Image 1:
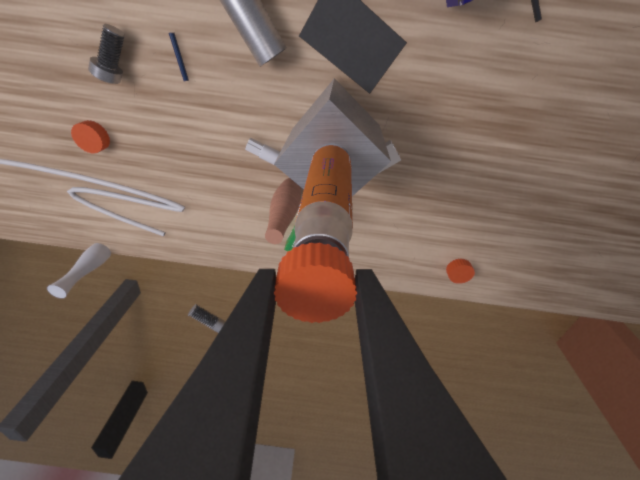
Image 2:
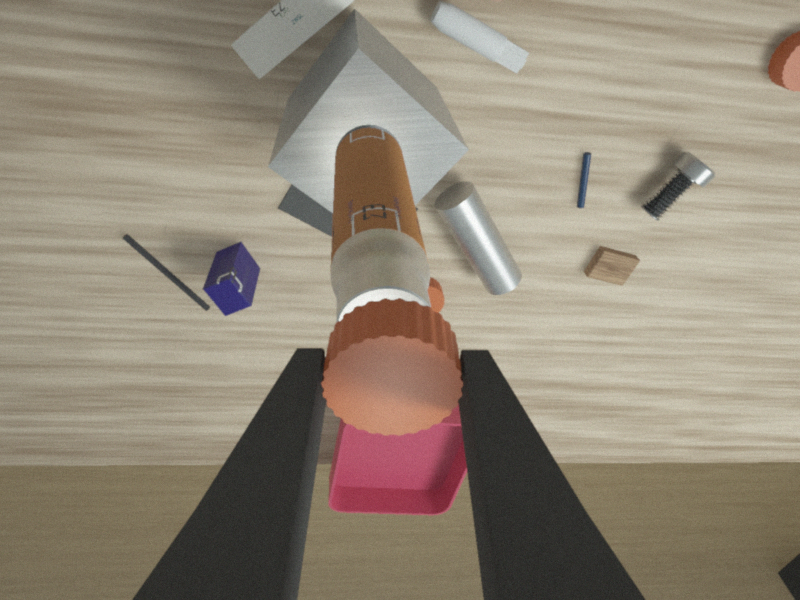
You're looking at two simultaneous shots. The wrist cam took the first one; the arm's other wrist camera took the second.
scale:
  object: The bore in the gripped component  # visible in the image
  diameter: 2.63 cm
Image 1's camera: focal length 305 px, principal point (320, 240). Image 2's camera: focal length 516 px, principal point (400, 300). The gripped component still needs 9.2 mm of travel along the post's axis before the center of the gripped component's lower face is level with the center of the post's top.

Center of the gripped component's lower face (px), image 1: (315, 272)
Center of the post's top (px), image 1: (320, 258)
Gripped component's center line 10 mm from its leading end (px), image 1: (315, 290)
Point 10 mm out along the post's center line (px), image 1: (318, 273)
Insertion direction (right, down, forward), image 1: [0.07, -0.58, 0.81]
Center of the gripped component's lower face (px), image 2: (392, 350)
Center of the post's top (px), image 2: (385, 326)
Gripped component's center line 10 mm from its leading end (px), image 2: (392, 380)
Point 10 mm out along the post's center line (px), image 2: (387, 353)
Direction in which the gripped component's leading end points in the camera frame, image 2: [-0.01, -0.59, 0.81]
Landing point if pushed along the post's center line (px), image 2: (390, 325)
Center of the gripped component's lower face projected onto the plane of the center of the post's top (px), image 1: (317, 258)
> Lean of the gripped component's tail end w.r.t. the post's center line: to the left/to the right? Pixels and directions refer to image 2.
Left
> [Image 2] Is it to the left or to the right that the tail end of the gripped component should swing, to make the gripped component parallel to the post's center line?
Right
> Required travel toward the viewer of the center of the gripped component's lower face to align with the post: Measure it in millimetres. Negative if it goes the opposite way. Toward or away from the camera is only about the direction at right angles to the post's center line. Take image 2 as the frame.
0
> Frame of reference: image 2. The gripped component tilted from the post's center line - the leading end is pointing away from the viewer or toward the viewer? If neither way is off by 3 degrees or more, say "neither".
neither
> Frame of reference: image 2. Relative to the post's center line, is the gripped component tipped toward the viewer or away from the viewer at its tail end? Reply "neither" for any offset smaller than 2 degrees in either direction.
neither
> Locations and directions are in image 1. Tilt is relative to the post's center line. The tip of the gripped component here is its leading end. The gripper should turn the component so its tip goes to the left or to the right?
So the tip goes to the right.
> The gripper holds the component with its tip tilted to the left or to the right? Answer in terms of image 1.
The tip is tilted to the left.
